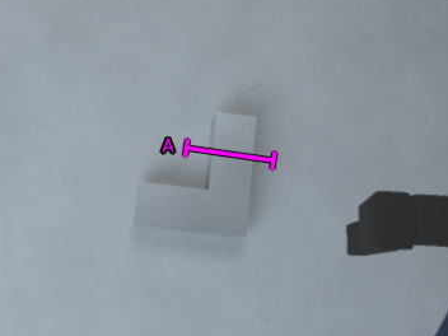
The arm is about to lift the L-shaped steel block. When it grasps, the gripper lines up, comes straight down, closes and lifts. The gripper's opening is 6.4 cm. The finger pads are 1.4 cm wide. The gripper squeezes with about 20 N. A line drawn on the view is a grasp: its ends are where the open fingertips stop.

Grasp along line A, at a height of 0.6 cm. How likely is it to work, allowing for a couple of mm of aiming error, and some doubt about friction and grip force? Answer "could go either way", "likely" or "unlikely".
likely
